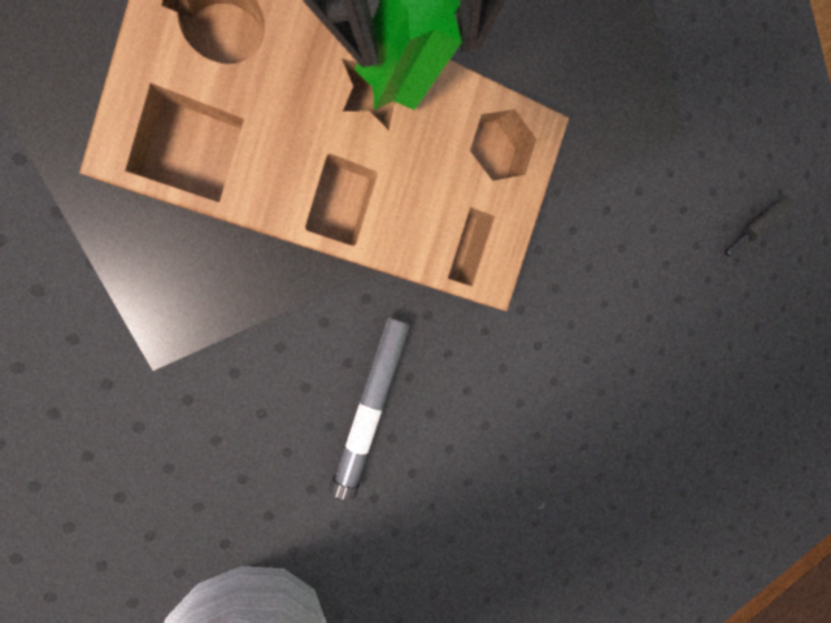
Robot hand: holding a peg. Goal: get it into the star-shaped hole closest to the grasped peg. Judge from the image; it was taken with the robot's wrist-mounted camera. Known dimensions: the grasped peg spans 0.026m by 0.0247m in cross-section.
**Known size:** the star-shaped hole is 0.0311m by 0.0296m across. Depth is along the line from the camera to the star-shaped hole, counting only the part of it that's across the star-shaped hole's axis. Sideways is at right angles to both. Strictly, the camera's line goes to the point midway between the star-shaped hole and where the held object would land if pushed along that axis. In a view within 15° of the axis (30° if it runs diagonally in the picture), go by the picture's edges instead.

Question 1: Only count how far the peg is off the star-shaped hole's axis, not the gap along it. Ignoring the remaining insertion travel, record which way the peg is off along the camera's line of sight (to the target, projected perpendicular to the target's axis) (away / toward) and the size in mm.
Away, 3 mm
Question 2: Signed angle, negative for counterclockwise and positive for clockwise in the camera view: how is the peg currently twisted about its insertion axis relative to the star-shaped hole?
-24°
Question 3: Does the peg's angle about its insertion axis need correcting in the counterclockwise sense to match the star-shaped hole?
No.
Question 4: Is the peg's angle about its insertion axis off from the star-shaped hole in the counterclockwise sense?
Yes.
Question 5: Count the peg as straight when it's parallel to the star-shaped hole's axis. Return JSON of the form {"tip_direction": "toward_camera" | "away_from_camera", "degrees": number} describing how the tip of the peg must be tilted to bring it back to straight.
{"tip_direction": "away_from_camera", "degrees": 10}
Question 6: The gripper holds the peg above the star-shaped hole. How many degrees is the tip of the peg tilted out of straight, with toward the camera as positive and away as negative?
+10°
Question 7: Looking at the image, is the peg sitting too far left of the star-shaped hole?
No
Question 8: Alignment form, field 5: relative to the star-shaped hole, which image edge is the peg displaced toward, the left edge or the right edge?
Right edge
